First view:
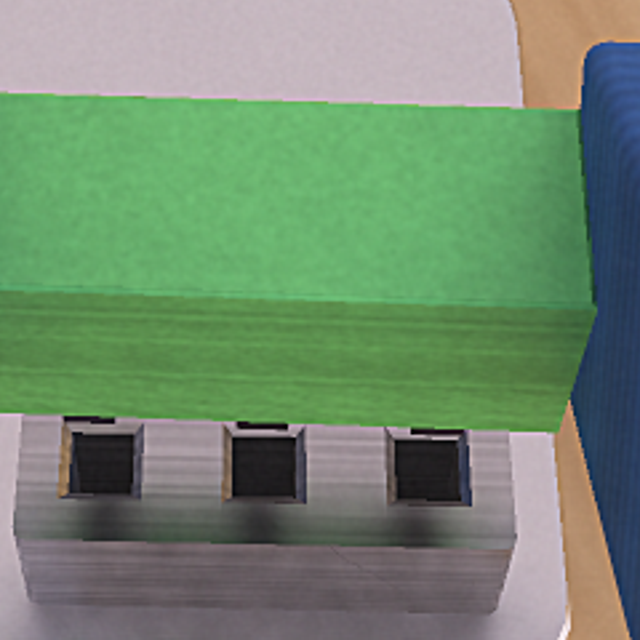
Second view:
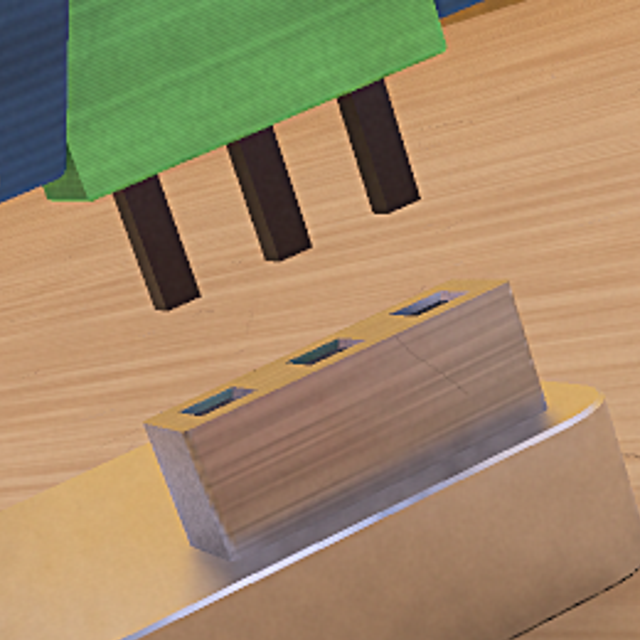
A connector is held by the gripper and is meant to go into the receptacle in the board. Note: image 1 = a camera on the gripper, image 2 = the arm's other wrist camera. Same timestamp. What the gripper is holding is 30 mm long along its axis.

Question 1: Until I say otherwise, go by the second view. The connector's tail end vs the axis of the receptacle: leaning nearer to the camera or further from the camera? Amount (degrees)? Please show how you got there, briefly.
If it were straight, the connector would be seen about 82° from end-on
It's seen about 80° from end-on
Its tail end leans 82 - 80 = 2° nearer to the camera, so its leading end points further from the camera
Final answer: nearer, 2°
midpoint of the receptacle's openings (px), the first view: (264, 462)
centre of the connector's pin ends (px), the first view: (262, 404)
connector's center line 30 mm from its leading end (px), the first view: (268, 196)
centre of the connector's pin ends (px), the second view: (289, 254)
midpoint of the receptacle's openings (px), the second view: (324, 351)
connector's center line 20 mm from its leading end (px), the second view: (218, 44)
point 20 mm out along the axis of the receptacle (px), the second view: (254, 149)
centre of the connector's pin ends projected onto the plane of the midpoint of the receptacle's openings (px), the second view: (323, 352)
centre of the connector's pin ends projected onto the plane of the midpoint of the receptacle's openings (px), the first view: (261, 462)
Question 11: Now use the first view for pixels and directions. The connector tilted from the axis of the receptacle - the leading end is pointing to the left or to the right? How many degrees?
0°
